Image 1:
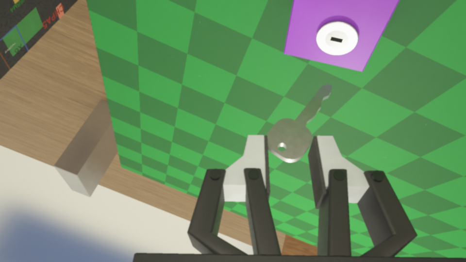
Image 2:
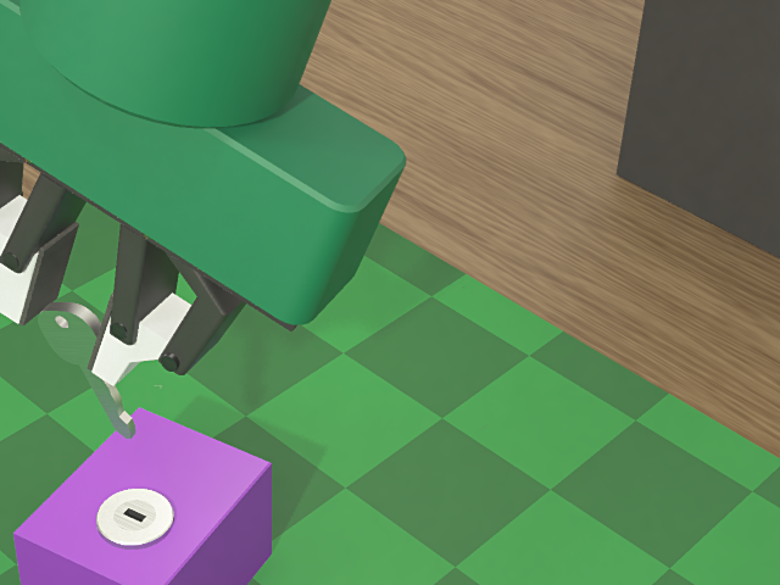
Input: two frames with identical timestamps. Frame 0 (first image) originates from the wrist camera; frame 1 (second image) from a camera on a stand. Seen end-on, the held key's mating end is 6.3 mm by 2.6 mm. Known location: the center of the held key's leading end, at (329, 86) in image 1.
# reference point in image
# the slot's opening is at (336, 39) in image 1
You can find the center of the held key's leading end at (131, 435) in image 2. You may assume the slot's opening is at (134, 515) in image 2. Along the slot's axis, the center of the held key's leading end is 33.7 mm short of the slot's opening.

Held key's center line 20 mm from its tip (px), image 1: (308, 114)
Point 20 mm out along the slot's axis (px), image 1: (331, 64)
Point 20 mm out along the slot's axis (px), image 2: (130, 466)
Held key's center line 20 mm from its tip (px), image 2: (100, 381)
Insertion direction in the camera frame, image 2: [-0.05, 0.78, 0.62]
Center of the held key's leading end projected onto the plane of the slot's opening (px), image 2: (137, 520)
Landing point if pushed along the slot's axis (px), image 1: (339, 42)

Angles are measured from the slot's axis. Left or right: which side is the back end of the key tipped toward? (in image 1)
Left

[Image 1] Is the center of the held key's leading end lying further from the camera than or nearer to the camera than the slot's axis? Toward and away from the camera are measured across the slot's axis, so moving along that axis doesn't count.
Further

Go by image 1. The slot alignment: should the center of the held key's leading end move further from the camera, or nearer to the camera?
Nearer

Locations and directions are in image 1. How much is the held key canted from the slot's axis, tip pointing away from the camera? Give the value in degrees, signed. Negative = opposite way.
-4

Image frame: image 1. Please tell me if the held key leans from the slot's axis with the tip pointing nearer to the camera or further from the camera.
Nearer

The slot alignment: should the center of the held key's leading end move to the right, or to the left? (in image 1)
Left
